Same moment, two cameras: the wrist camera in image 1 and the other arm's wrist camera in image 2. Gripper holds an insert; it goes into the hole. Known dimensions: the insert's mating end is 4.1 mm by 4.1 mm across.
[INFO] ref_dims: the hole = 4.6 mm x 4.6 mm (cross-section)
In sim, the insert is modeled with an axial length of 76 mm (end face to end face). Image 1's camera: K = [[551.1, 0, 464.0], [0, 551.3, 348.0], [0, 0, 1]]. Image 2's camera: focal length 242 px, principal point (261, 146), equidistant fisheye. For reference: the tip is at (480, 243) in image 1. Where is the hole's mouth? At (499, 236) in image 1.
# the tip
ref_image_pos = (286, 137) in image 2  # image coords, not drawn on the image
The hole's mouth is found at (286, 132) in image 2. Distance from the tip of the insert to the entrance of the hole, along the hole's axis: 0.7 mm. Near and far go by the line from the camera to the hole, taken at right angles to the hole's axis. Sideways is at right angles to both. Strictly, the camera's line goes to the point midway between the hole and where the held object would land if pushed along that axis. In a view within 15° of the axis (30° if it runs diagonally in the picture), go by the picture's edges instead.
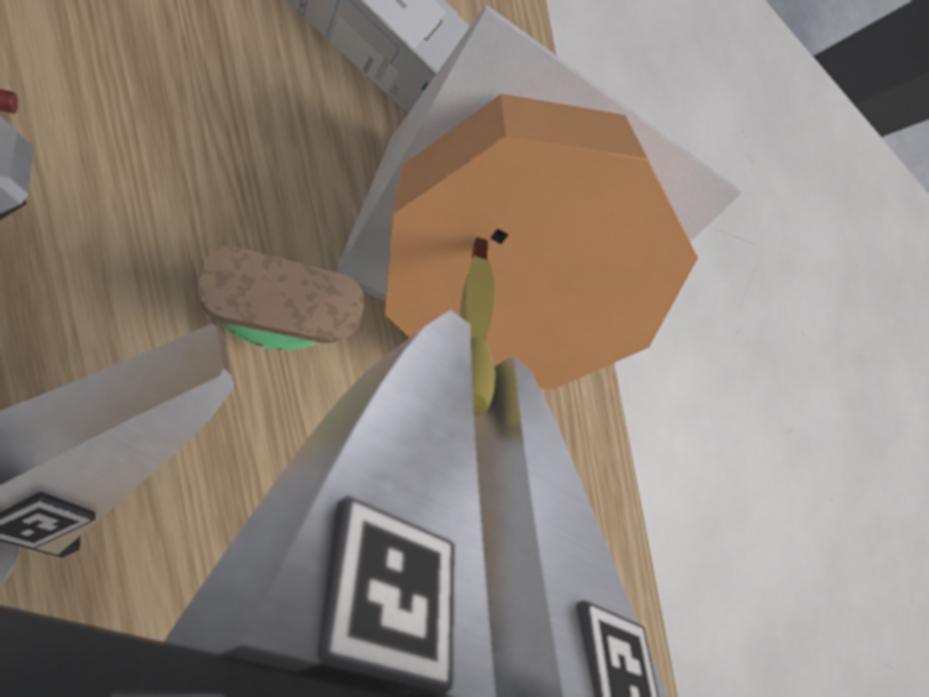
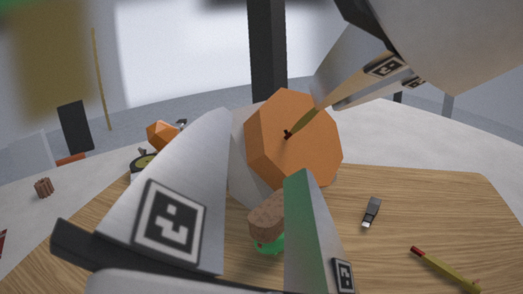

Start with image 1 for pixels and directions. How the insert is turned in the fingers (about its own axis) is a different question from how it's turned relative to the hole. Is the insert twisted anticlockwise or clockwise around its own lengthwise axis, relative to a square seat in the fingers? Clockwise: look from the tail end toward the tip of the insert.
anticlockwise
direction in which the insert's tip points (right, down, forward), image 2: [-0.35, 0.38, 0.86]
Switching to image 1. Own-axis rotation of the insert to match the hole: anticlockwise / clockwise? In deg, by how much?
Unclear from this view: somewhere between 23° clockwise and 7° anticlockwise. A closer look or another angle would help.
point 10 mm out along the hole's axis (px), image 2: (292, 127)
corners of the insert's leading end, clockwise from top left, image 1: (476, 235), (488, 239), (484, 251), (472, 247)
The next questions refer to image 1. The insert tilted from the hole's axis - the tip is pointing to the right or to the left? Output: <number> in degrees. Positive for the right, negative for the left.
2
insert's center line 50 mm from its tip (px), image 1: (475, 331)
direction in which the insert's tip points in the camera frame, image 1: [0.05, -0.57, 0.82]
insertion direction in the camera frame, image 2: [-0.50, 0.31, 0.81]
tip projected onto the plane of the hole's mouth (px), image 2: (285, 138)
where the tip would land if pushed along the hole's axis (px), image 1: (480, 242)
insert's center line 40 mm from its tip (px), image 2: (309, 115)
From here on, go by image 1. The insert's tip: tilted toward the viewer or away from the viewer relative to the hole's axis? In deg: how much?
away, 9°
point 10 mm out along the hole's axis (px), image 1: (500, 255)
